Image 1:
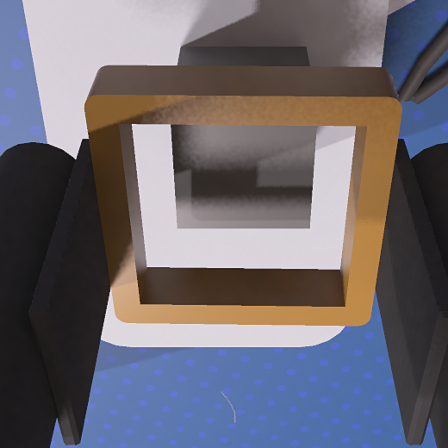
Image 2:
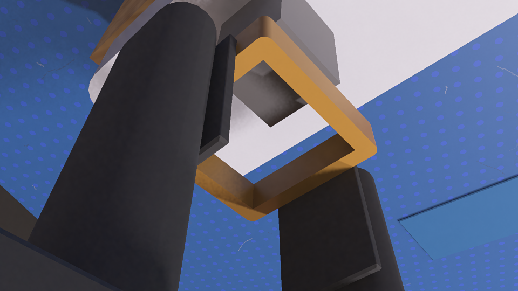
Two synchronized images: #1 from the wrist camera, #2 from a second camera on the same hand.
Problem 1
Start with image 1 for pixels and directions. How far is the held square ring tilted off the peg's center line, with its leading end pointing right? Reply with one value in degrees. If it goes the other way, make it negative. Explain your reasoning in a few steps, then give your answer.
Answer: Leading end at (243, 188)
10 mm back along its center line: (242, 233)
If it were straight, that would be at (243, 230)
The difference has a component of 1.5 px left
At about 7.89 px/mm, that's 1.5 / 7.89 = 0.2 mm
Its back end leans asin(0.2 / 10) = 1° that way, so its leading end points right
=> 1
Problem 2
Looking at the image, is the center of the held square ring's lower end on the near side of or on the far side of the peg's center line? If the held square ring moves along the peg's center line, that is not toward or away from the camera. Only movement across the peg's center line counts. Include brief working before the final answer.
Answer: Image 1: leading end at (243, 188), peg at (243, 171)
Image 2: leading end at (257, 120), peg at (275, 78)
Let g be the gap along the axis, d the offset away from image 1's camera, and s the offset to the right in image 1
s ≈ 0.0 mm
In image 1 it looks 2.3 mm out along the axis: 0.51 g + 0.86 d = 2.3
In image 2 it looks 9.5 mm out along the axis: 0.56 g - 0.57 d - 0.6 s = 9.5
Solving: g = 12.3 mm, d = -4.6 mm
=> near side
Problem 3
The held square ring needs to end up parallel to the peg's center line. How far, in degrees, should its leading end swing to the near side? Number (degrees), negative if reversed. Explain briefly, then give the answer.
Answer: If it were straight, the held square ring would be seen about 32° from end-on
It's seen about 35° from end-on
Its back end leans 35 - 32 = 3° to the far side, so its leading end points to the near side
=> -3
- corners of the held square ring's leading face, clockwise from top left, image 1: (94, 63), (393, 66), (362, 288), (124, 285)
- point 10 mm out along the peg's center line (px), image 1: (243, 207)
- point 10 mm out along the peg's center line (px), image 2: (273, 104)
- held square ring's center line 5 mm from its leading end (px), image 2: (257, 135)
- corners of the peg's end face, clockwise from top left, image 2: (210, 73), (280, 18), (340, 83), (270, 127)
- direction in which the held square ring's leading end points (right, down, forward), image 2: [0.01, -0.67, 0.74]
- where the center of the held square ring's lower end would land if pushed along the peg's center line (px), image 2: (260, 88)
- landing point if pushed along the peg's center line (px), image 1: (243, 145)
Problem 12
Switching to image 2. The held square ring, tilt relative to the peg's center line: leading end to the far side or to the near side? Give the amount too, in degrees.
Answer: far side, 1°
